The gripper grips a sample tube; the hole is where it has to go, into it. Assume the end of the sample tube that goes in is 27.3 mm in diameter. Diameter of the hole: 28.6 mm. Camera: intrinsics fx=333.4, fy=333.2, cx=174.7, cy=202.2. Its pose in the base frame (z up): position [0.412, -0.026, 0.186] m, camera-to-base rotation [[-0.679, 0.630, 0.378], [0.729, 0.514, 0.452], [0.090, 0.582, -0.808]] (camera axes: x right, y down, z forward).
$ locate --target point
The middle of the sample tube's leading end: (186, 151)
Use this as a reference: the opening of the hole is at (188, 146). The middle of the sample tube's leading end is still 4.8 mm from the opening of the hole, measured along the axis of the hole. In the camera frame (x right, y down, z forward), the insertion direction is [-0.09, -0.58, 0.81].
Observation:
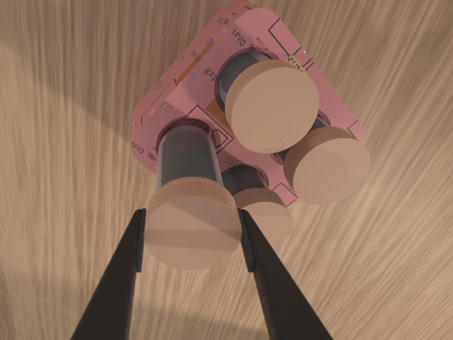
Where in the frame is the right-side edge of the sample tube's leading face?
(211, 145)
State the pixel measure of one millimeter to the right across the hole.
2.0
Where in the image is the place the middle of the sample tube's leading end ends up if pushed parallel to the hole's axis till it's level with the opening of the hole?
(185, 146)
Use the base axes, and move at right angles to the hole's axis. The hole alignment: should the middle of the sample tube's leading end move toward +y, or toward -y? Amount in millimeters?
+y, 1 mm
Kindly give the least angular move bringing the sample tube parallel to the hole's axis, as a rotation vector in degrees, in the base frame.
[-3, -3, 0]
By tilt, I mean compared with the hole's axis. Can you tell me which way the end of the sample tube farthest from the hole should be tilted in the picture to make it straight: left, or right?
Right
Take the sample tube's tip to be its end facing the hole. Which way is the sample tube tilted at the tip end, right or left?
Right
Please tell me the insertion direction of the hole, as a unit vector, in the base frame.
[0.00, 0.00, -1.00]
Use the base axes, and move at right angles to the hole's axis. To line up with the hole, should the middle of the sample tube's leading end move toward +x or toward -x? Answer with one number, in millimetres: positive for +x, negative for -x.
-1
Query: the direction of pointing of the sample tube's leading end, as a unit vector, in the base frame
[-0.06, 0.06, -1.00]
